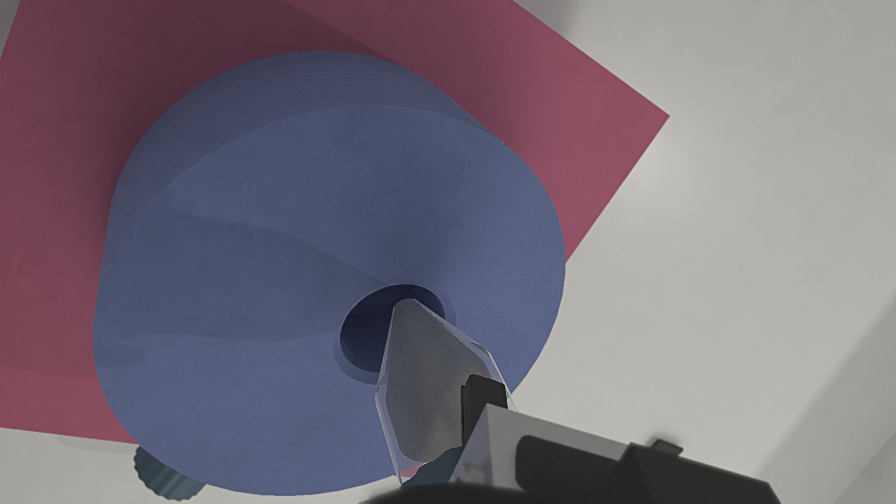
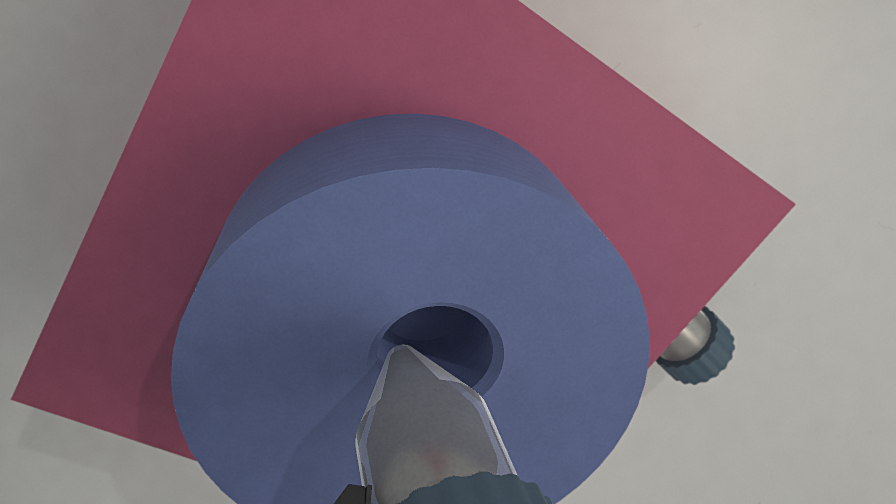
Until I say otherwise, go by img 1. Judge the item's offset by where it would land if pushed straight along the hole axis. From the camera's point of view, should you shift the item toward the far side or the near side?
The far side

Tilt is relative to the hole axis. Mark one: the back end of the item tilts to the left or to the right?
left

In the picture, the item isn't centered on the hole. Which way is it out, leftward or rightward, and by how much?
Rightward, 5 mm

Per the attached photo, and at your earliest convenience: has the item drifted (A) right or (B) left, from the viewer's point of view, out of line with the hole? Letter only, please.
A

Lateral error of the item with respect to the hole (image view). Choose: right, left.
Right

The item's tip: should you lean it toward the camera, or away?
away

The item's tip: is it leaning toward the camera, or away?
toward

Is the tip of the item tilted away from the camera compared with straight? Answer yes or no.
no
